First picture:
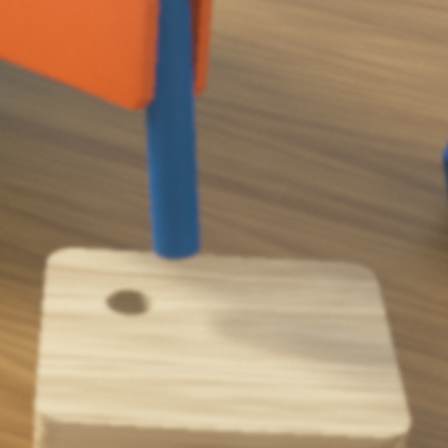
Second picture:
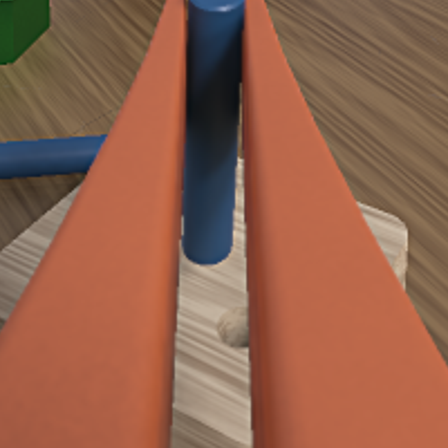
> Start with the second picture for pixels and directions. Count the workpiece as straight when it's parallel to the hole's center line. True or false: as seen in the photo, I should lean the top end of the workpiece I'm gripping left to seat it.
True
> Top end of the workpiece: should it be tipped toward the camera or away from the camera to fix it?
away
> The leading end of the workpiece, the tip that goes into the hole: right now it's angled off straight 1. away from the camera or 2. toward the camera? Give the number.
1
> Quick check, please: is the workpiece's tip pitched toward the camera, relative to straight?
No
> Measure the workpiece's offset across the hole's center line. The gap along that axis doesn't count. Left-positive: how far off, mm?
5 mm
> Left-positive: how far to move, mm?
-5 mm
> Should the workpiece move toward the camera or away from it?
toward
